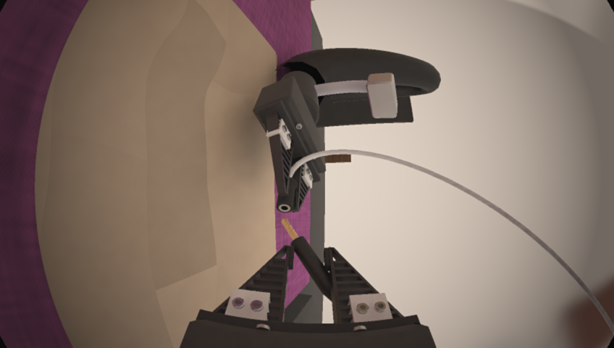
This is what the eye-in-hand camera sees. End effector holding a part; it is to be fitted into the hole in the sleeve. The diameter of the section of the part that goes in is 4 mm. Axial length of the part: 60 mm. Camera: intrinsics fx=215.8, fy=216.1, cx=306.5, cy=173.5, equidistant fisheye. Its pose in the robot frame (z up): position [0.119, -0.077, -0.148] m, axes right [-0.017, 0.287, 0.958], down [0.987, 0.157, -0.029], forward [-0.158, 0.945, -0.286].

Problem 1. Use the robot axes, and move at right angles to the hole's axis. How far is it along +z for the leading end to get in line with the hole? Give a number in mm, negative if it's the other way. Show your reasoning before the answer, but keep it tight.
Move right ≈ -0.3 mm, along [0.09, 0.38, 0.92]
Move to the far side ≈ -3.9 mm, along [0.62, 0.70, -0.35]
z: -0.3 × 0.92 + -3.9 × -0.35 = 1.1 mm
So: 1.1

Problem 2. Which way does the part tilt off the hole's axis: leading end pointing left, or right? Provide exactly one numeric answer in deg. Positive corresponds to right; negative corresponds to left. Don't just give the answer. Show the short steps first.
Leading end at (283, 219)
50 mm back along its center line: (327, 285)
If it were straight, that would be at (275, 296)
The difference has a component of 50.9 px right
At about 1.91 px/mm, that's 50.9 / 1.91 = 26.6 mm
Its back end leans asin(26.6 / 50) = 32° that way, so its leading end points left
So: -32

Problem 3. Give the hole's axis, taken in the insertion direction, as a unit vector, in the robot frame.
[-0.78, 0.61, -0.17]

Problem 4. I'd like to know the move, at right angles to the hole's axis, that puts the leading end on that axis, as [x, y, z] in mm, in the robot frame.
[-2.5, -2.9, 1.1]

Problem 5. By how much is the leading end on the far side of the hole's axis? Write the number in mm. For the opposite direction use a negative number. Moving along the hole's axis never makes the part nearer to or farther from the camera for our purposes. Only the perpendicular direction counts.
3.9

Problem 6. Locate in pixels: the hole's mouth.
(284, 208)

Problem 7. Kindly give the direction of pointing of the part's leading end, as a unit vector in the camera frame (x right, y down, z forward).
[-0.51, -0.60, 0.61]

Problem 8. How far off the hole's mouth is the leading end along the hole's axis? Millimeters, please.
6.5 mm

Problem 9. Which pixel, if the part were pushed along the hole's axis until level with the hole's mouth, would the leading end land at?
(284, 211)
